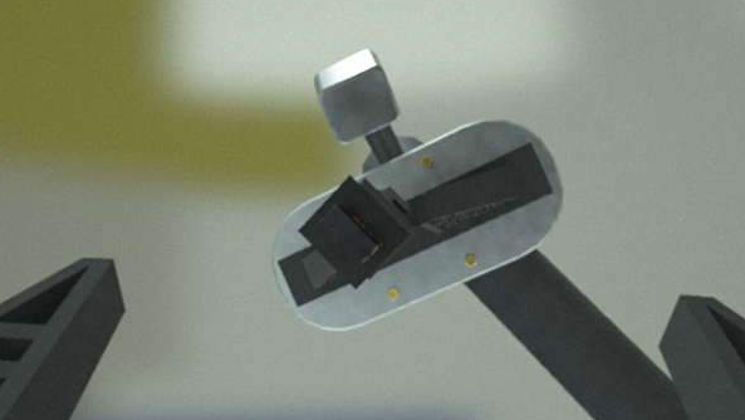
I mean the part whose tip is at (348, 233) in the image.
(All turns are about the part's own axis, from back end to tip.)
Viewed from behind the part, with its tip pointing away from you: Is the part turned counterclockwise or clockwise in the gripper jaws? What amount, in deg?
Clockwise, 20.8°

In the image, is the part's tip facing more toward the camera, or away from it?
Toward

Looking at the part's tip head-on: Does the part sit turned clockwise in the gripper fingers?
No
